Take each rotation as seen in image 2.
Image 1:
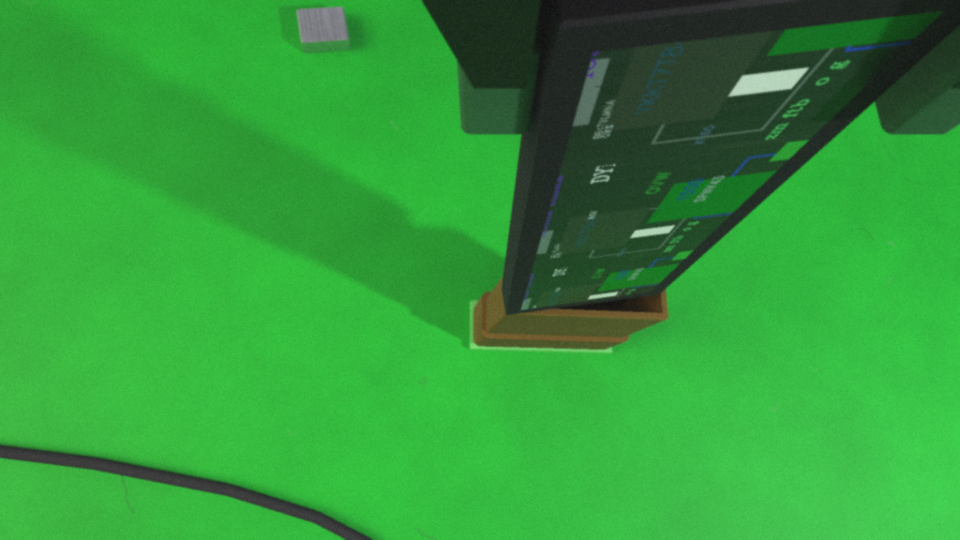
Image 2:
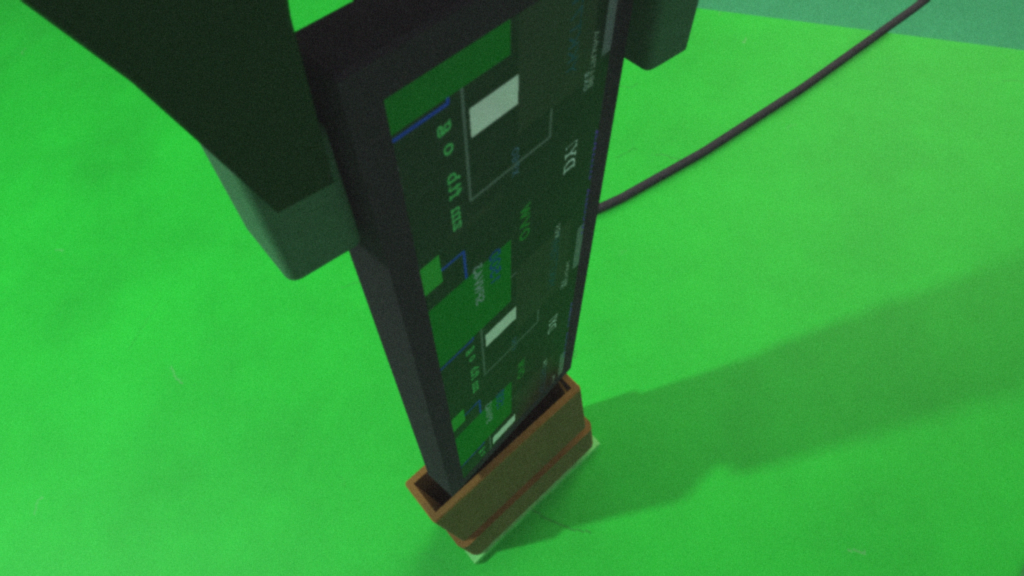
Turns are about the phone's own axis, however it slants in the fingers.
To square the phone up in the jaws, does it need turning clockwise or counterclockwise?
Clockwise
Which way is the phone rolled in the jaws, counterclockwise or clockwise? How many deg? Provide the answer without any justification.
Counterclockwise, 8°
